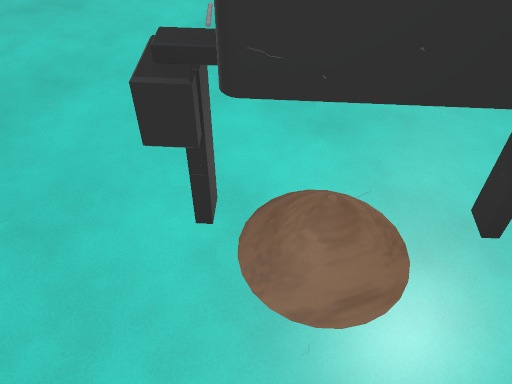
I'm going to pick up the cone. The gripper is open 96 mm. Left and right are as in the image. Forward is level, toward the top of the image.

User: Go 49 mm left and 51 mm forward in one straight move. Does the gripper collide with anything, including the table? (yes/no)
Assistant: no
